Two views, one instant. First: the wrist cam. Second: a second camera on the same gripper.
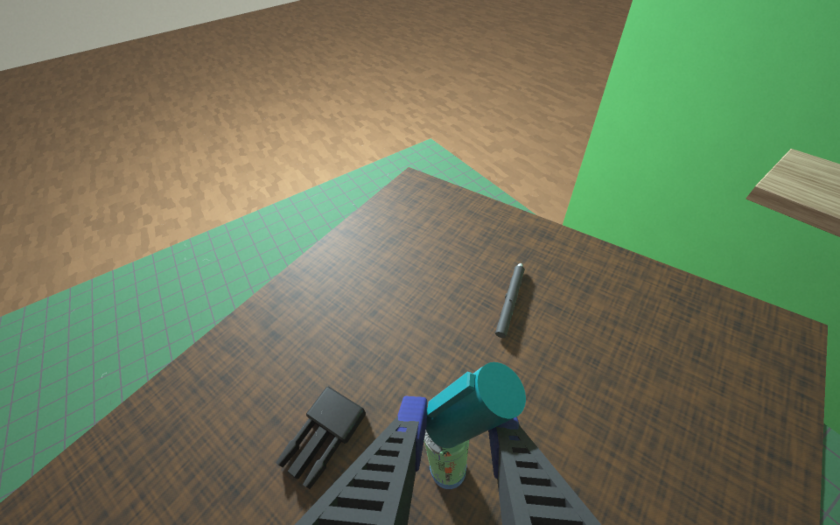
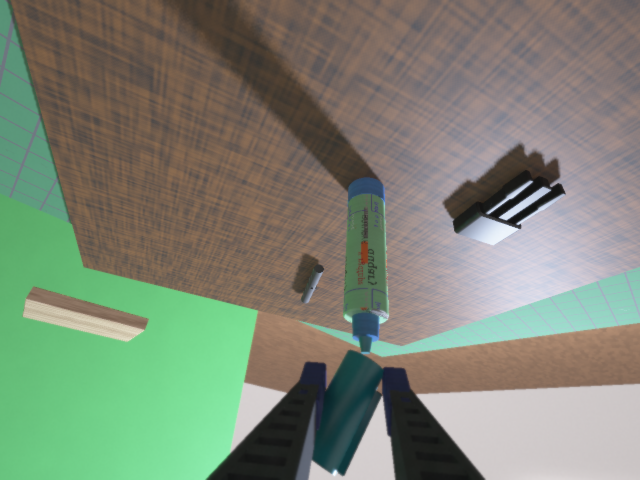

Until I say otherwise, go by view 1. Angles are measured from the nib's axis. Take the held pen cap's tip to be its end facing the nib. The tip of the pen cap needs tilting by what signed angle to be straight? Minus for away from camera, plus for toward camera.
+2°
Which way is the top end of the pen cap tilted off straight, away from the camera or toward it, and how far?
Toward the camera, 2 degrees
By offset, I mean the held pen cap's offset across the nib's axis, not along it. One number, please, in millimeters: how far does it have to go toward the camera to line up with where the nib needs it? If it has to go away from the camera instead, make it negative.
-3.2 mm
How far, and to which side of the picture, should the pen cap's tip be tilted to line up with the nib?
27° to the right
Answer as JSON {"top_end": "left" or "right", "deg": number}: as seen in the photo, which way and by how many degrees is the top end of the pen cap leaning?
{"top_end": "right", "deg": 27}
